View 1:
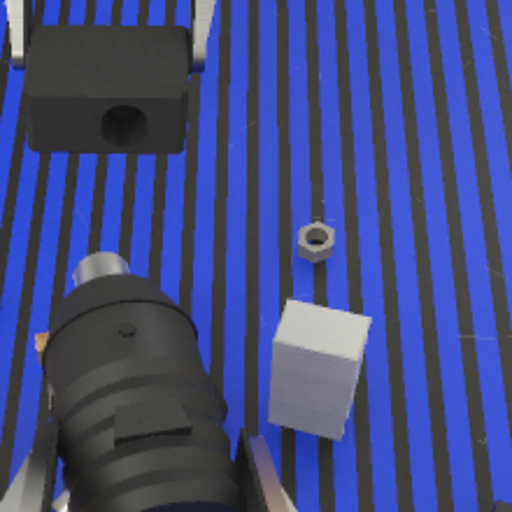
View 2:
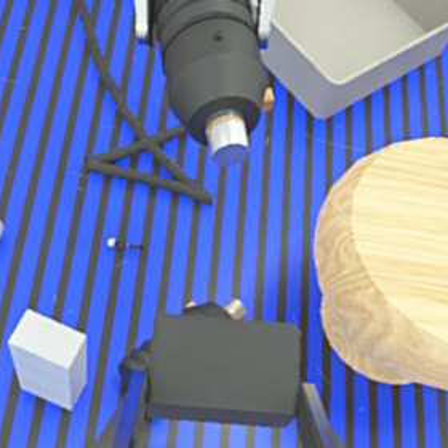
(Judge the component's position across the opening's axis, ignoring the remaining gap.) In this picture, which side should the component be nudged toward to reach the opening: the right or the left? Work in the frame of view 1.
It should be nudged toward the right.
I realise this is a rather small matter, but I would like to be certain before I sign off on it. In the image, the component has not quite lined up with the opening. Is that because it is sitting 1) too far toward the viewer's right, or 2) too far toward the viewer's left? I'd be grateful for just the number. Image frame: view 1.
2
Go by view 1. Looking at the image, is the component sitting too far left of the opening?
Yes
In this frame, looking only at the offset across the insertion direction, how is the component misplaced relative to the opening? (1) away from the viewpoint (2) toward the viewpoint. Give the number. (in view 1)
2
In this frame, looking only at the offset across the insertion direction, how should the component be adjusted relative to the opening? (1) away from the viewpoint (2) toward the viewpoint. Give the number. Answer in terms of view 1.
1
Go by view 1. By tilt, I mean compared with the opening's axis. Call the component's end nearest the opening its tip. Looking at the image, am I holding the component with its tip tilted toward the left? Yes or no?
Yes
